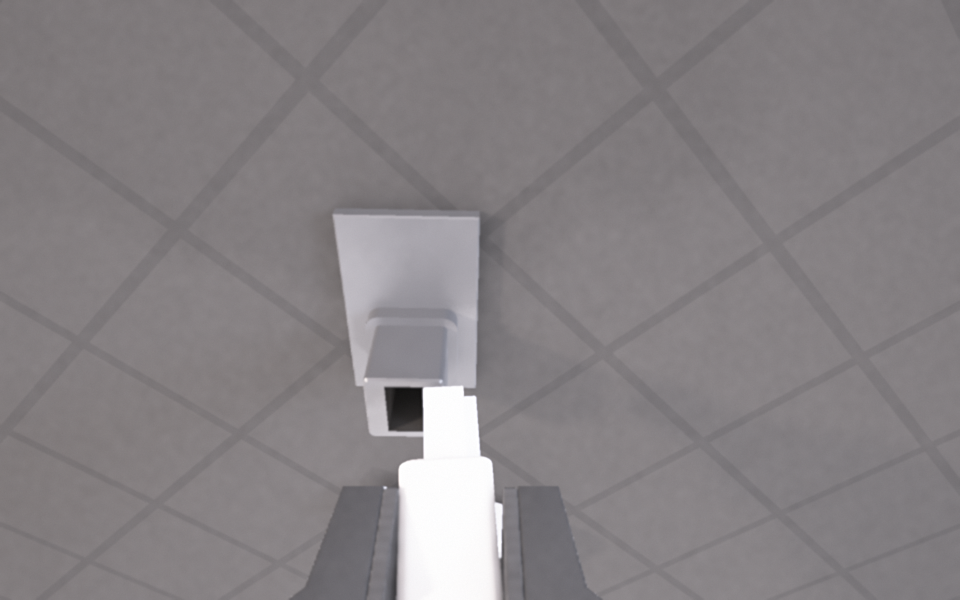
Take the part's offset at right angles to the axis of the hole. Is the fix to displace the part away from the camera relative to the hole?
Yes
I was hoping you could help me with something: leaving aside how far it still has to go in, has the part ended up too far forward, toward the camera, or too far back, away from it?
forward
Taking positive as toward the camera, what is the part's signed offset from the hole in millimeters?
+6 mm
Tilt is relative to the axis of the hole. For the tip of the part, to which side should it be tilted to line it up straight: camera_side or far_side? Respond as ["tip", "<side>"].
["tip", "far_side"]
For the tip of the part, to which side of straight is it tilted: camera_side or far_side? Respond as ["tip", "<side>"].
["tip", "camera_side"]
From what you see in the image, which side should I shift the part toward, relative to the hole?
The left
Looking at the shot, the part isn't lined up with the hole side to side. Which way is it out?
Right
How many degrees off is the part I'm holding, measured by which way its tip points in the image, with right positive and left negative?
-5°
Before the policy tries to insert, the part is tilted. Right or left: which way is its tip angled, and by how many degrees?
Left, 5 degrees
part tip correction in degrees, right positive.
5
